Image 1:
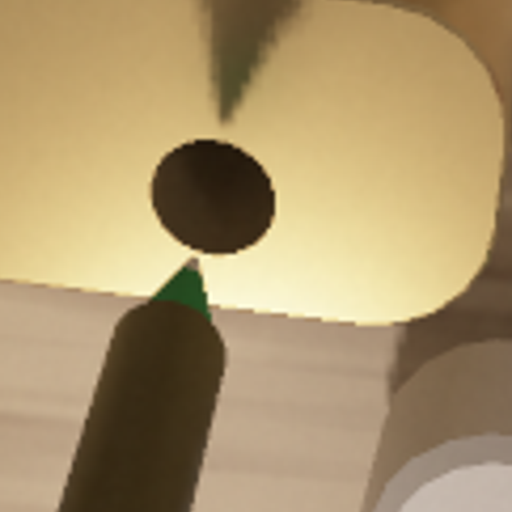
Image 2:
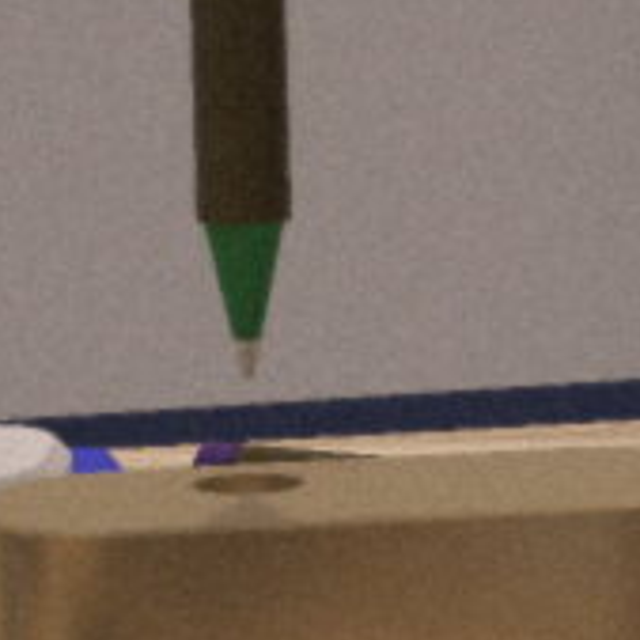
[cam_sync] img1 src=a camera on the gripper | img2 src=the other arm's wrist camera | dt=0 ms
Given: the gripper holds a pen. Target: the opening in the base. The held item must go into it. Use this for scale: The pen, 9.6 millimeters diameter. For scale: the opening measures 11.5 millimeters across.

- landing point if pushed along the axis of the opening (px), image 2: (250, 482)
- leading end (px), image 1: (193, 260)
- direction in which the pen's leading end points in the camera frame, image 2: [0.02, 1.00, 0.09]
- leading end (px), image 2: (248, 377)
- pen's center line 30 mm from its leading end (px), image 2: (240, 81)

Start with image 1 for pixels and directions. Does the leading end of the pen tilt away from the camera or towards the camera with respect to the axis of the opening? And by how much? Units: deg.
0°
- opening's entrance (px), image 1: (213, 198)
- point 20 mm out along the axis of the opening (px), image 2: (243, 287)

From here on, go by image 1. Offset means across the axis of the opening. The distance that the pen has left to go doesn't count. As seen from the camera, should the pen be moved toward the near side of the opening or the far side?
near
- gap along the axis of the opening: 10.7 mm
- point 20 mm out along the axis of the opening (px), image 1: (183, 305)
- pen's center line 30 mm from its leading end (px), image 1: (144, 441)
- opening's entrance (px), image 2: (248, 483)
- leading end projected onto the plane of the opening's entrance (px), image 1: (209, 205)

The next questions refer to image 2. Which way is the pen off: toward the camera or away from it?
Away from the camera, 0.7 mm.

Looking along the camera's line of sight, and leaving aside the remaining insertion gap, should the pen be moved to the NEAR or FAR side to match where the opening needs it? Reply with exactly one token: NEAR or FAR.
NEAR
